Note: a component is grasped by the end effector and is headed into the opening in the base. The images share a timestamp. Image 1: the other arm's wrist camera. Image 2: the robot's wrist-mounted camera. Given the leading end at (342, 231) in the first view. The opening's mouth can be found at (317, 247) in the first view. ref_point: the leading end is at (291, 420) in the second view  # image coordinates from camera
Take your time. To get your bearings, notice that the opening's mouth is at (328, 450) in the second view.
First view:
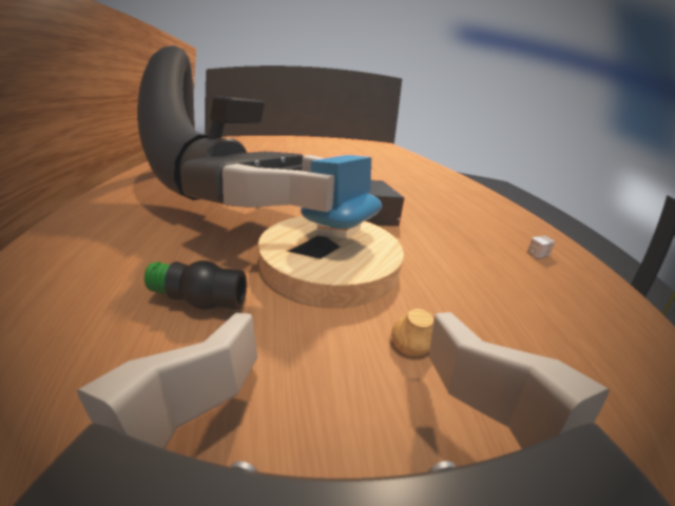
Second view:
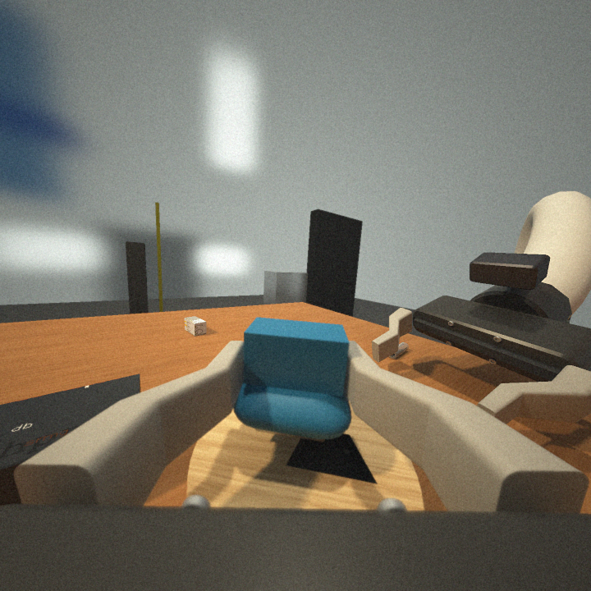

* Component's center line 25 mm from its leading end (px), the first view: (342, 199)
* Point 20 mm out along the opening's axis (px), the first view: (319, 222)
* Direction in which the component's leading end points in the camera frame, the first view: [-0.01, 0.89, 0.45]
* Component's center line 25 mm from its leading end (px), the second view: (293, 381)
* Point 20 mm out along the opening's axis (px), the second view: (332, 415)
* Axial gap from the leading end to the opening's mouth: 8 mm
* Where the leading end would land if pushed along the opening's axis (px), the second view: (290, 432)
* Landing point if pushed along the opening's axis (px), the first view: (341, 240)
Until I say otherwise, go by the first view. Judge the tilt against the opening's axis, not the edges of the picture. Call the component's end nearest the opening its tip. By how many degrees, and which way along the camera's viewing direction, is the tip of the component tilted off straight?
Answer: 2° toward the camera
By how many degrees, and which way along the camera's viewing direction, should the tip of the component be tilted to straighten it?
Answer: 2° away from the camera
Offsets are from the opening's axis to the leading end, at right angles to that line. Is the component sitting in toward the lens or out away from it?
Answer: out
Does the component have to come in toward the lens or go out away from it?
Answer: in
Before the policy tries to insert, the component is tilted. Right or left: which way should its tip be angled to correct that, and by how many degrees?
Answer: Left, 4 degrees
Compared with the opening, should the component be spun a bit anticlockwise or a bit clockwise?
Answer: clockwise
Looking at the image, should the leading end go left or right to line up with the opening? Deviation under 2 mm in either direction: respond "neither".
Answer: Left
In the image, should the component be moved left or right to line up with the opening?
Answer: Left
